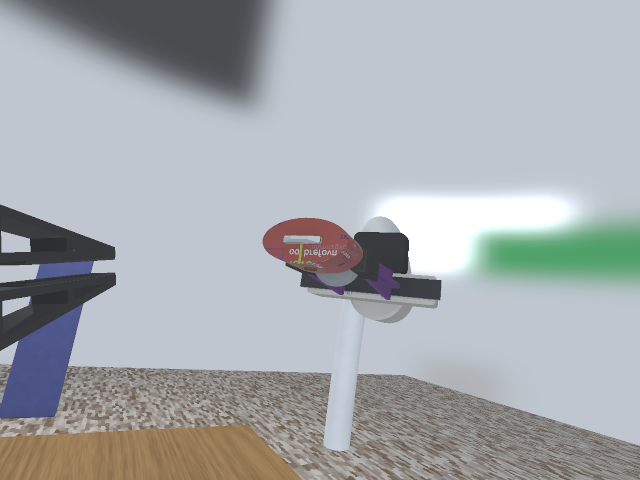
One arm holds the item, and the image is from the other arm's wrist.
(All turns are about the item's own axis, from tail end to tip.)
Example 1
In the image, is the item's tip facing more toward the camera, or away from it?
toward
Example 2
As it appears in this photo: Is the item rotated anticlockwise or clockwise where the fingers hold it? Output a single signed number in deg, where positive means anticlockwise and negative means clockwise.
2
